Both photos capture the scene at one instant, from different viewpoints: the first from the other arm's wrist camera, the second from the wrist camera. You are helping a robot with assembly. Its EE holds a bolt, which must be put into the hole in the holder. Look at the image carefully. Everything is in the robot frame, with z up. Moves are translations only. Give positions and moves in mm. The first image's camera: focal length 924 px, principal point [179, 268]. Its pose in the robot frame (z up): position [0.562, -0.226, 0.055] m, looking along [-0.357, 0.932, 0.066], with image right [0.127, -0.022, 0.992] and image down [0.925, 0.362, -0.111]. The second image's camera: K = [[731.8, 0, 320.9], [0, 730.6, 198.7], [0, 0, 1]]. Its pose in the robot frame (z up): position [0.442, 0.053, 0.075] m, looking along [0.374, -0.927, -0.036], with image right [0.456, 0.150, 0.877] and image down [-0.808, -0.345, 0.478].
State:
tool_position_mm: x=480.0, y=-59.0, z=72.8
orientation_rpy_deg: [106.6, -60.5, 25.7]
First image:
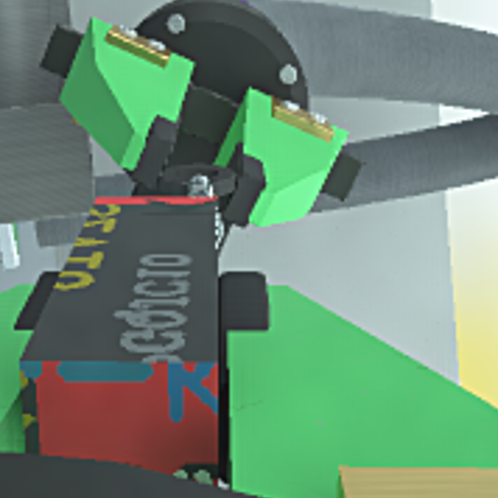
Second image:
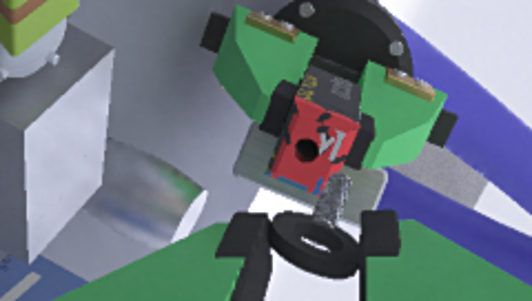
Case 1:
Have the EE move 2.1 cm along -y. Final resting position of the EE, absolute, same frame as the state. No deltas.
x=480.0, y=-80.0, z=72.8
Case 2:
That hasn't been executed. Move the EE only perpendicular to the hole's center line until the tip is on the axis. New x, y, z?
x=476.4, y=-60.6, z=65.2
